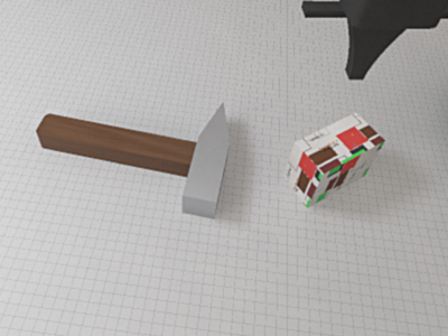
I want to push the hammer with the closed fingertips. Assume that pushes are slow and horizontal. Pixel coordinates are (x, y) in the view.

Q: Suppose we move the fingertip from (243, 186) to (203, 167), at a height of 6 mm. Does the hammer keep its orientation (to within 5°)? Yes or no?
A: Yes
